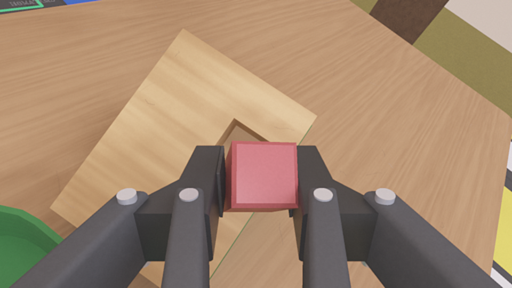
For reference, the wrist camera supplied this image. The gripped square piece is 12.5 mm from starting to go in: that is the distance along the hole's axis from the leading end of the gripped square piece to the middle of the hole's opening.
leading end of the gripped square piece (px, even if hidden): [247, 187]
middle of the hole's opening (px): [240, 151]
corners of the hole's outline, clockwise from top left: [234, 117], [274, 144], [246, 185], [206, 157]
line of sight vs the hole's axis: 7°
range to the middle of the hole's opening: 13.8 cm
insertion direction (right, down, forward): [0.00, 0.13, 0.99]
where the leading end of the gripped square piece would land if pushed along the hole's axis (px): [248, 187]
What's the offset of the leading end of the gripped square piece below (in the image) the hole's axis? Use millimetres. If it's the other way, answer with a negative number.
15
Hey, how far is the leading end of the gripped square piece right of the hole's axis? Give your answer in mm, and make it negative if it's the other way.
3
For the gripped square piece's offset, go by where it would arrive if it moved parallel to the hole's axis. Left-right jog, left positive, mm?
3 mm
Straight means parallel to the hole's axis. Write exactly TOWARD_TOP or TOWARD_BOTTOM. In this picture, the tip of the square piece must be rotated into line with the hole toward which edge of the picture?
TOWARD_TOP
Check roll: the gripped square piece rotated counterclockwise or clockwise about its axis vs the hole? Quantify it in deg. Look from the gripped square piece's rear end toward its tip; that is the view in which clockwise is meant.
34° counterclockwise
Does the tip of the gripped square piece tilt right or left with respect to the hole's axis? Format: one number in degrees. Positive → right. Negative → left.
-9
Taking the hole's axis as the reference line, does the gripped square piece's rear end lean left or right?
right
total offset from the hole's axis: 15 mm
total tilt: 11°
